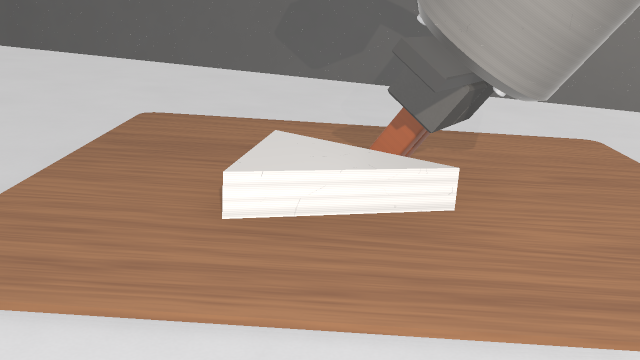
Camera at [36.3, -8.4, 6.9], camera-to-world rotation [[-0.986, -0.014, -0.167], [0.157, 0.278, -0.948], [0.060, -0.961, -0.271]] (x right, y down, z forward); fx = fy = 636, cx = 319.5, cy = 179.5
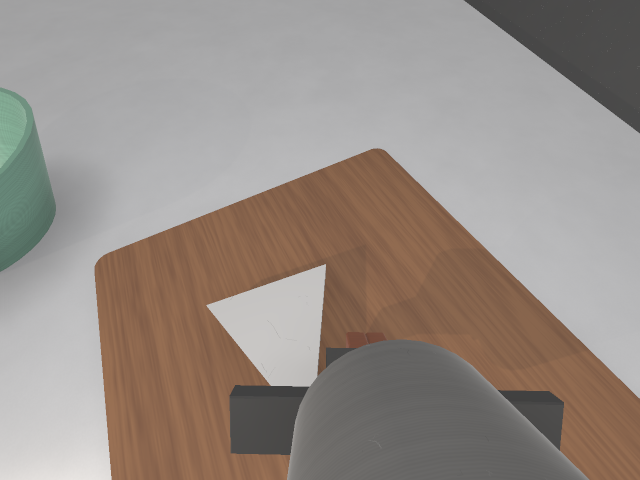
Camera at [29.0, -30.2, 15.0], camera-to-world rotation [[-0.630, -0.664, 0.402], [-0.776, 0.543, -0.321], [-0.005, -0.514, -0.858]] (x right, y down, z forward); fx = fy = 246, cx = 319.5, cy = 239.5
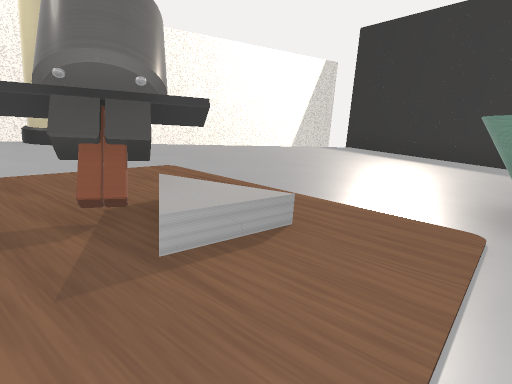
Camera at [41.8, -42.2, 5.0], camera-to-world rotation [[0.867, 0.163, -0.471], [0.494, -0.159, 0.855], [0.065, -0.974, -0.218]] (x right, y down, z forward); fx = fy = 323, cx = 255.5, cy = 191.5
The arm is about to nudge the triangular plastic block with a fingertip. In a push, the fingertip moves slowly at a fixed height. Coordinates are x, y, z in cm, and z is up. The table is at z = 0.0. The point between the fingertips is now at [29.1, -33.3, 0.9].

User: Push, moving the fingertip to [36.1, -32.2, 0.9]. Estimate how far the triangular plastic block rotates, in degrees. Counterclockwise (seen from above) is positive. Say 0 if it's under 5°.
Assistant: 41

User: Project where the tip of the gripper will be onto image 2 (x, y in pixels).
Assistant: [274, 263]
